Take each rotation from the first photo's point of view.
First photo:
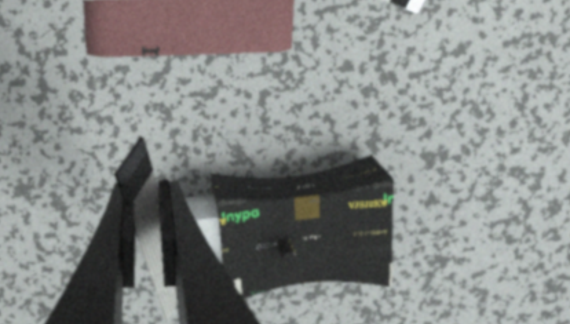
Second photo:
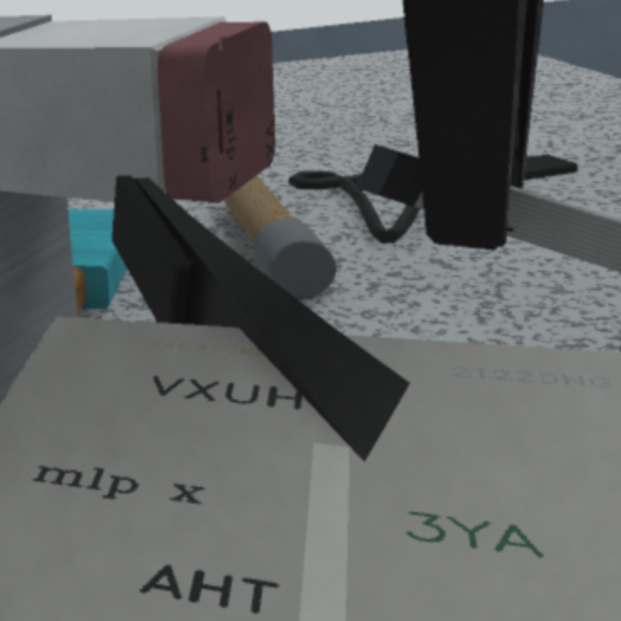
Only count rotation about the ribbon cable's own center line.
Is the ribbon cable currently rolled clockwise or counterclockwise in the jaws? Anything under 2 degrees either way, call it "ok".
clockwise
